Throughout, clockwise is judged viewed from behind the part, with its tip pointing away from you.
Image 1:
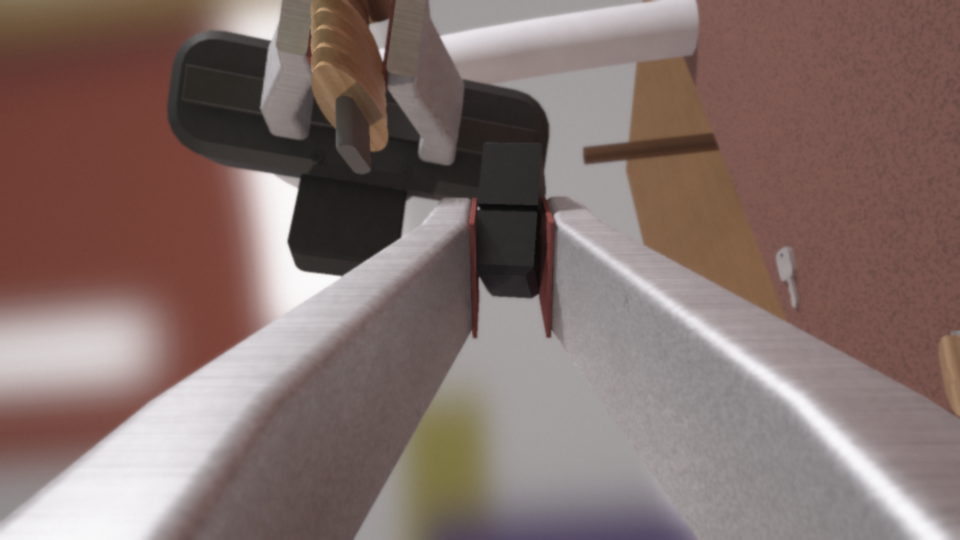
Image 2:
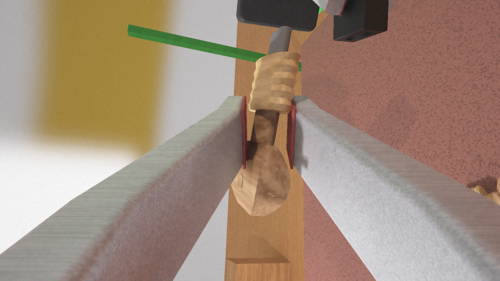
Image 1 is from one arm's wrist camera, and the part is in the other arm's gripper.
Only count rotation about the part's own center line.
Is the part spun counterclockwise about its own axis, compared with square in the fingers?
No

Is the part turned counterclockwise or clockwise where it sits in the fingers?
Clockwise
